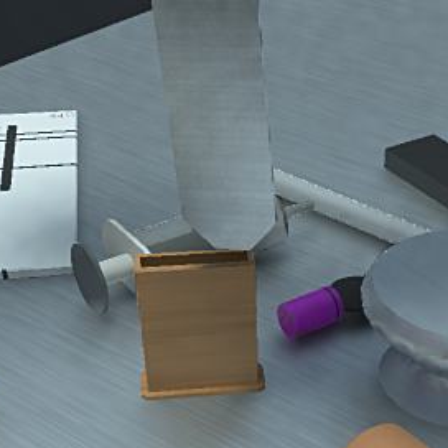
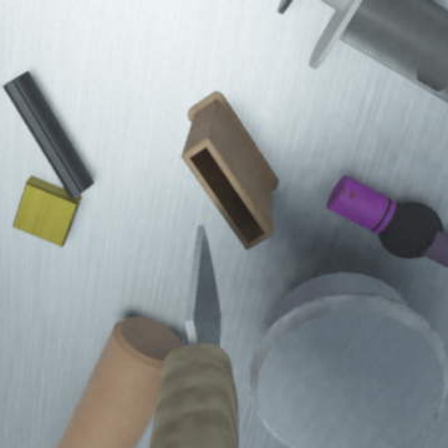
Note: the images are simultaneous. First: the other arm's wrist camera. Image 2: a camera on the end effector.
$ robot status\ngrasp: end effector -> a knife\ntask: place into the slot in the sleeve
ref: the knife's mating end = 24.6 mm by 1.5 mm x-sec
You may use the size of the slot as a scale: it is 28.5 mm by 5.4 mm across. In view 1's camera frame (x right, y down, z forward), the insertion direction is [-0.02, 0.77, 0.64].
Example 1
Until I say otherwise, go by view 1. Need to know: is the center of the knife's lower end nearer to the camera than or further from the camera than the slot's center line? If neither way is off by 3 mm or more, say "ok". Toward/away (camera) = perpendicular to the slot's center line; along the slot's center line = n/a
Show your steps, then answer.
View 1: tip at (232, 248), slot at (194, 258)
View 2: tip at (210, 260), slot at (228, 196)
Let g be the gap along the axis, d the offset away from view 1's camera, and s the offset to the right in view 1
s ≈ 10.1 mm
In view 1 it looks 2.1 mm out along the axis: 0.86 g + 0.52 d - 0.01 s = 2.1
In view 2 it looks -2.5 mm across the axis (right is positive): 0.79 d + 0.61 s = -2.5
Solving: g = 9.2 mm, d = -11.0 mm
Answer: Nearer
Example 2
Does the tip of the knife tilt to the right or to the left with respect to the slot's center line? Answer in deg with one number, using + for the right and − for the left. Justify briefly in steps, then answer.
Tip at (232, 248)
50 mm back along its center line: (209, 47)
If it were straight, that would be at (224, 52)
The difference has a component of 14.0 px to the left
At about 4.48 px/mm, that's 14.0 / 4.48 = 3.1 mm
Its rear end leans asin(3.1 / 50) = 4° that way, so its tip points to the right
Answer: +4
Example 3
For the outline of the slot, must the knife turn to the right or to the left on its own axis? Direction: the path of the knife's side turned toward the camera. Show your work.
Across its tip, its midline runs from (215, 247) to (250, 249)
Matched to the slot, that would run from (214, 250) to (251, 246)
So it's rolled about 23° to the left
Answer: Right
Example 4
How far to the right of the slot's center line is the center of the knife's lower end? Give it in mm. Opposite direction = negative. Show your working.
Tip at (232, 248), slot at (194, 258)
Gap along the axis ≈ 9.2 mm
Pushed straight in, it lands at (234, 279)
Its miss has a component of 38.5 px to the right
Scale that way ≈ 3.82 px/mm
Offset = 38.5 / 3.82 = 10.1 mm
Answer: +10.1
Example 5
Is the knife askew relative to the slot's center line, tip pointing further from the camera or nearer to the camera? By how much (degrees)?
Nearer, 5°
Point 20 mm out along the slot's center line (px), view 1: (189, 190)
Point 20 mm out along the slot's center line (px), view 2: (224, 226)
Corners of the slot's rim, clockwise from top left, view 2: (189, 157), (206, 146), (265, 233), (248, 243)
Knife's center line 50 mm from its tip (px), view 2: (204, 343)
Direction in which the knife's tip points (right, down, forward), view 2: [0.08, -0.43, 0.90]
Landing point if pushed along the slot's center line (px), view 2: (212, 246)
